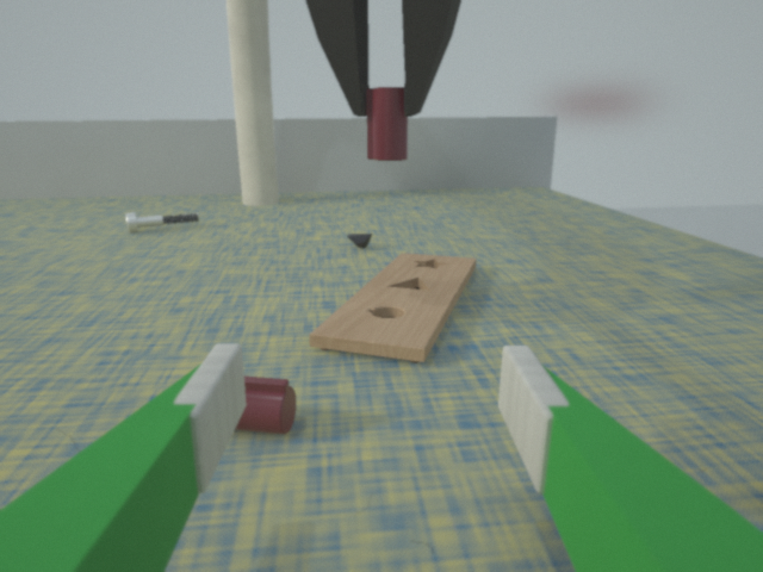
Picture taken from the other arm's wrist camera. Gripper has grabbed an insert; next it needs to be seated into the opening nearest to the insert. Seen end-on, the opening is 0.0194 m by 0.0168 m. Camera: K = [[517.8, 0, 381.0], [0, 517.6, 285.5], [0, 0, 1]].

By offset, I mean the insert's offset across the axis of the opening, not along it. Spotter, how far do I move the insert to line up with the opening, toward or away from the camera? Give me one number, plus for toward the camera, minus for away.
+3.5 mm
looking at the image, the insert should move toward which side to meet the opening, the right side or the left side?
the left side
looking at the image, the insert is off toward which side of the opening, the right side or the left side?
the right side
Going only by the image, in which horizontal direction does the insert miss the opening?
Rightward
